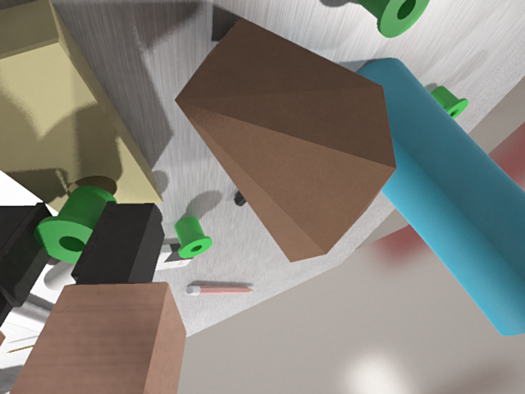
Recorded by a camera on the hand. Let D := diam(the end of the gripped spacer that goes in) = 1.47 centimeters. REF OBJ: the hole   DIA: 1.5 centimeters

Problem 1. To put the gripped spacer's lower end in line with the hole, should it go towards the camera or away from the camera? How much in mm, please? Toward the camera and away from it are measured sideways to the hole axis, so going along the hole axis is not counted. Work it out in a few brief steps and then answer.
Leading end at [95, 202], hole at [93, 190]
Gap along the axis ≈ 3.9 mm
Pushed straight in, it lands at [92, 193]
Its miss has a component of 2.8 px away from the camera
Scale that way ≈ 1.85 px/mm
Offset = 2.8 / 1.85 = 1.5 mm
=> towards, 1.5 mm

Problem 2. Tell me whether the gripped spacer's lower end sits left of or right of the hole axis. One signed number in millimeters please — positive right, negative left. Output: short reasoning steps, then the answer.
Leading end at [95, 202], hole at [93, 190]
Gap along the axis ≈ 3.9 mm
Pushed straight in, it lands at [92, 193]
Its miss has a component of 1.3 px left
Scale that way ≈ 3.37 px/mm
Offset = 1.3 / 3.37 = 0.4 mm
=> -0.4

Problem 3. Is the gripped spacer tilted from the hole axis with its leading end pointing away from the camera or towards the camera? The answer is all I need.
away

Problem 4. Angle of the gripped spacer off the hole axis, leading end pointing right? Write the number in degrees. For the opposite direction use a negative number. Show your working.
Leading end at [95, 202]
10 mm back along its center line: [82, 224]
If it were straight, that would be at [101, 227]
The difference has a component of 17.4 px left
At about 3.66 px/mm, that's 17.4 / 3.66 = 4.8 mm
Its back end leans asin(4.8 / 10) = 29° that way, so its leading end points right
=> 29

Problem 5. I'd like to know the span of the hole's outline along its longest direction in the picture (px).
51 px

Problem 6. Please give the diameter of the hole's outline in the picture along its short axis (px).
28 px

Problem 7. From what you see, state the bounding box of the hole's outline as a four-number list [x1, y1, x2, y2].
[67, 175, 117, 204]

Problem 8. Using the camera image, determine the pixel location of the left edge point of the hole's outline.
[67, 195]

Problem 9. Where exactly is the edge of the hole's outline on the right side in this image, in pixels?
[117, 185]

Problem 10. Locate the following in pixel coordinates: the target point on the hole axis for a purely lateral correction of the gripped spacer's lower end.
[95, 199]

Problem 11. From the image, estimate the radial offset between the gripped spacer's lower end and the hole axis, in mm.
1.6 mm
